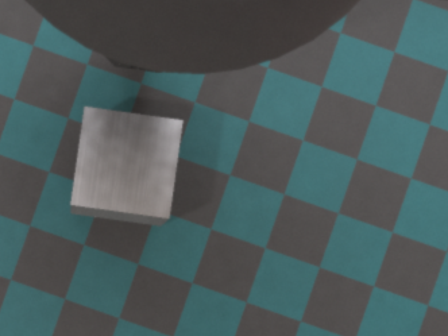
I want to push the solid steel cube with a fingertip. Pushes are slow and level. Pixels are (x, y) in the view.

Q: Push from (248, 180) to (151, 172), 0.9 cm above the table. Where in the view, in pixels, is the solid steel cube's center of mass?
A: (124, 169)

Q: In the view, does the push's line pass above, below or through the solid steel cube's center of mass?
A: Through it

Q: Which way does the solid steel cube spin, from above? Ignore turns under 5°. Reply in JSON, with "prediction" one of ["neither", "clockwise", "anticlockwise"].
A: {"prediction": "neither"}
